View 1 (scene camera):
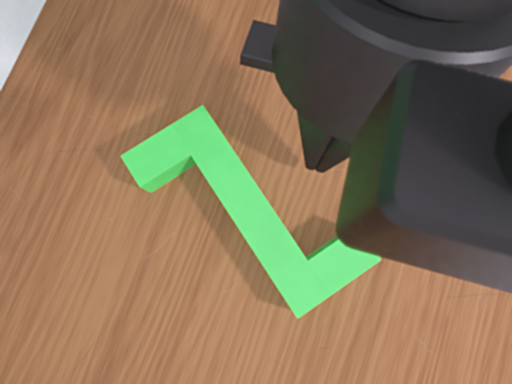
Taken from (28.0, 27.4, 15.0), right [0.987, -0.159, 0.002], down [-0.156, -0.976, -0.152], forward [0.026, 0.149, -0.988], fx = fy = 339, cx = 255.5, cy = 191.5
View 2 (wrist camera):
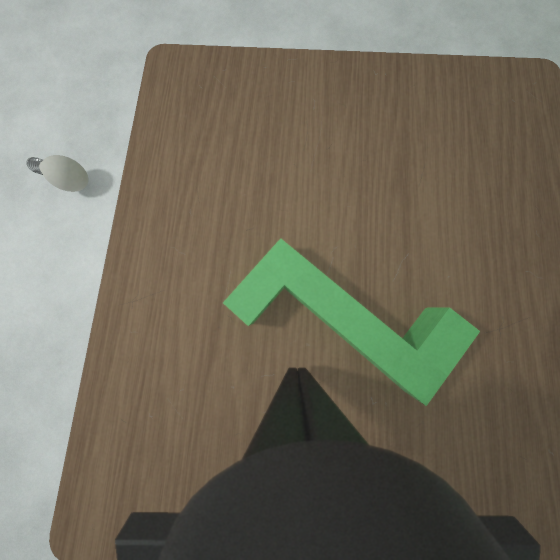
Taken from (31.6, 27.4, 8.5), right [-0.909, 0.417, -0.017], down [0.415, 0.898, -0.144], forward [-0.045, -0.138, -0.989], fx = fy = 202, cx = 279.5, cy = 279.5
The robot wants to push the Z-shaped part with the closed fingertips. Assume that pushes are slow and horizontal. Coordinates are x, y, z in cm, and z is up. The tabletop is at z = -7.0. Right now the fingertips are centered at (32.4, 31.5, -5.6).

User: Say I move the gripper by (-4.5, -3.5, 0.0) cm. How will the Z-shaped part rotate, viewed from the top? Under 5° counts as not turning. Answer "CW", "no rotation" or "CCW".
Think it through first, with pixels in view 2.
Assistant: The push goes from (297, 371) to (334, 295).
In view 2, it goes mostly up.
The center of mass is at (343, 316).
The push's line passes left of the center of mass.
Pushing up, left of the center of mass, turns it clockwise.
Answer: CW

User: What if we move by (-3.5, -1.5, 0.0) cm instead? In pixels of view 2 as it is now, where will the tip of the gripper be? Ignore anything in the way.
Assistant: (333, 327)

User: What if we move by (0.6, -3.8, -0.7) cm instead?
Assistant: (265, 321)
